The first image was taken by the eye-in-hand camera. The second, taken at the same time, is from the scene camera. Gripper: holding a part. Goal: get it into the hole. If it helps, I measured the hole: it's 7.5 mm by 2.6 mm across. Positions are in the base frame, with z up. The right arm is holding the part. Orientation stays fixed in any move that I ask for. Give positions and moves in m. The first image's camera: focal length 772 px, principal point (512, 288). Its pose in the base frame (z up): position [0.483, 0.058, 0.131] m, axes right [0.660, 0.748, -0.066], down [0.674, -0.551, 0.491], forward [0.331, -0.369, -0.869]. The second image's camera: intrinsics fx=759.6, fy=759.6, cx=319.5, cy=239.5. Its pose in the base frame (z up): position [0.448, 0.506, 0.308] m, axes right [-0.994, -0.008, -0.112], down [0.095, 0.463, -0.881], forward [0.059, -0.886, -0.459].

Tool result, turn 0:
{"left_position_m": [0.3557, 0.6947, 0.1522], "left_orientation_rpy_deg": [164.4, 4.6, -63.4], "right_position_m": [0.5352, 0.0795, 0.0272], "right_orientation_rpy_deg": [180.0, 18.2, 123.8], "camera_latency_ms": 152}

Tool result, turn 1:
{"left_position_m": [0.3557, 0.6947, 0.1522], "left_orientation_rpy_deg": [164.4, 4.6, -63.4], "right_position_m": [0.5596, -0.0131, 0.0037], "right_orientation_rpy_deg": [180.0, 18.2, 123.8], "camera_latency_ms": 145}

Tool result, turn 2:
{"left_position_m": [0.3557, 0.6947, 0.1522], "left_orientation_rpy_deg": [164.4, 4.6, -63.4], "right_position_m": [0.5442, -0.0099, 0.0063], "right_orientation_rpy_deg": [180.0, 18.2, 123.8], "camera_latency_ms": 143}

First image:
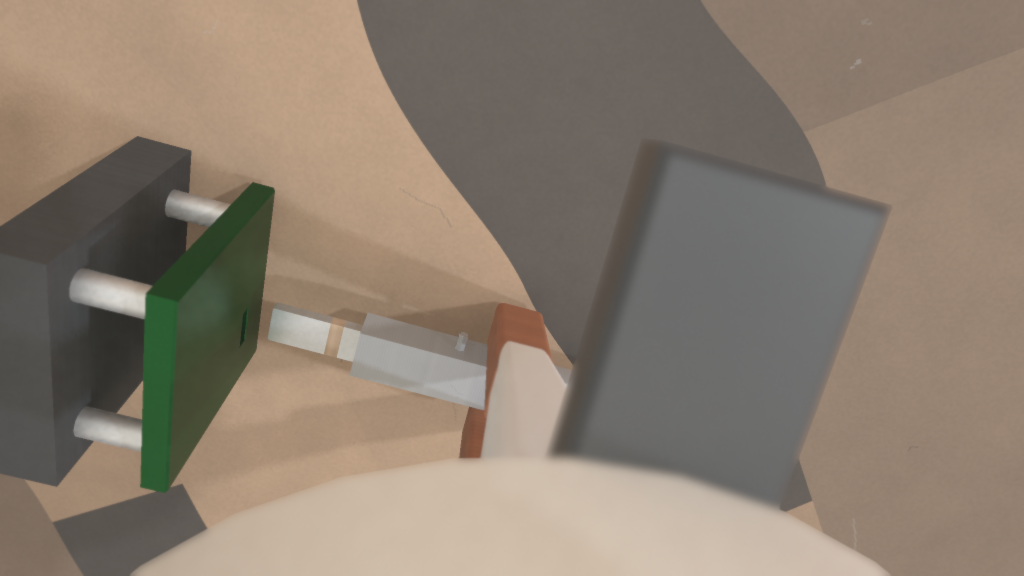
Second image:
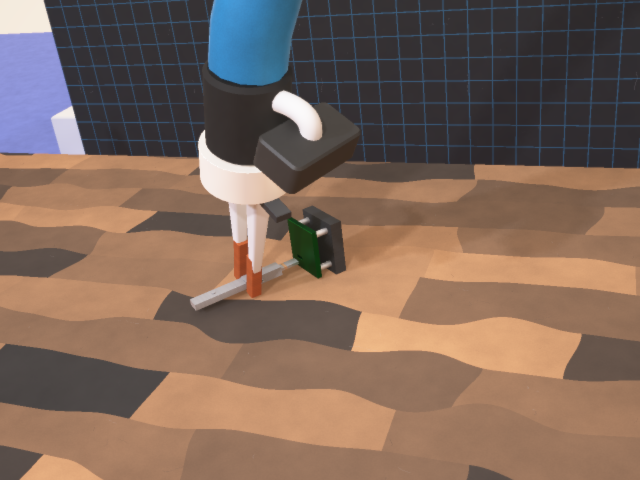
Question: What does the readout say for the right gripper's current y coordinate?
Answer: -0.0099 m
